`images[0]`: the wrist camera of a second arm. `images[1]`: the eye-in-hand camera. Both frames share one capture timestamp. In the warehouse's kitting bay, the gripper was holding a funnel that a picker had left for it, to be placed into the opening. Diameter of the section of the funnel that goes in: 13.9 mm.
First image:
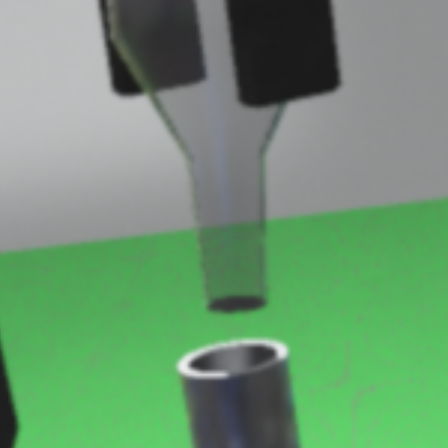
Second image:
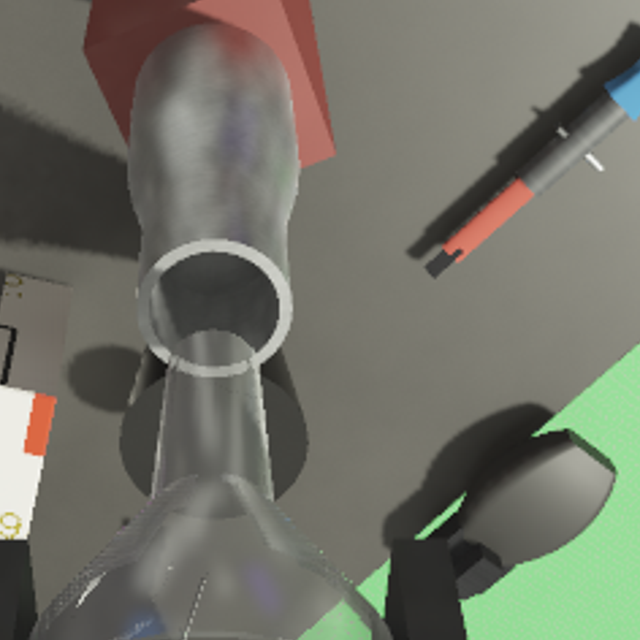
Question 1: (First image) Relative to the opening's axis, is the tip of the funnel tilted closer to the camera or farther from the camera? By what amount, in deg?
closer, 2 degrees
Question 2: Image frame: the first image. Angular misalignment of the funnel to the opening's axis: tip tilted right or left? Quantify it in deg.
left, 5 degrees
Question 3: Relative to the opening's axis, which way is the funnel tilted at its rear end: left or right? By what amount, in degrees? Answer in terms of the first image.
right, 5 degrees
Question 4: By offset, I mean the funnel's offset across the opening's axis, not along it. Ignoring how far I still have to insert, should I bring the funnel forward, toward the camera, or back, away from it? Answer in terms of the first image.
I should bring it forward.
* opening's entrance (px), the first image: [232, 358]
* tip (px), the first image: [236, 305]
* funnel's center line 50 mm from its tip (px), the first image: [216, 23]
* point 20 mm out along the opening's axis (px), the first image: [216, 251]
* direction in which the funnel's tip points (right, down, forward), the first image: [0.05, 0.97, 0.24]
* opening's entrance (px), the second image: [214, 311]
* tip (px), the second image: [213, 367]
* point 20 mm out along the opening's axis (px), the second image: [215, 399]
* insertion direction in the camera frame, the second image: [0.00, -0.66, 0.75]
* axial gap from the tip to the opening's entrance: 9 mm
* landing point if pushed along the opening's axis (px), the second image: [213, 327]
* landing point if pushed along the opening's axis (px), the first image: [244, 354]
